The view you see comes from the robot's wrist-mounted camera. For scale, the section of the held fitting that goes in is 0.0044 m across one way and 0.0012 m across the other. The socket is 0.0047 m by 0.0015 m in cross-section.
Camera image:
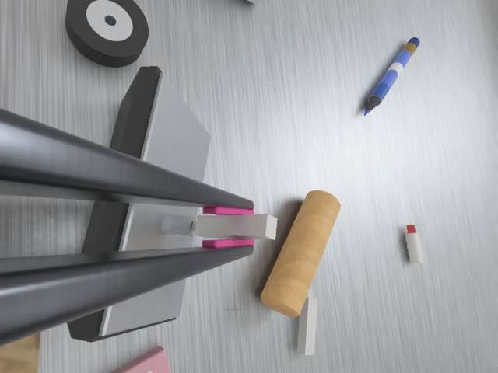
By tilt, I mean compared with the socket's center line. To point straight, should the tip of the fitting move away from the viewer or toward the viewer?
toward

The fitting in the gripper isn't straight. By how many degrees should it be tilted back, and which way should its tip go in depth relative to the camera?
21°, tip toward the camera

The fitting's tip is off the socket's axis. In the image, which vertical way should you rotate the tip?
Up

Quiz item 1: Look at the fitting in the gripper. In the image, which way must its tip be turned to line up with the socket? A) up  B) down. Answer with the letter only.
A

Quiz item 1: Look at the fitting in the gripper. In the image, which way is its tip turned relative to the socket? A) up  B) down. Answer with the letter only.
B
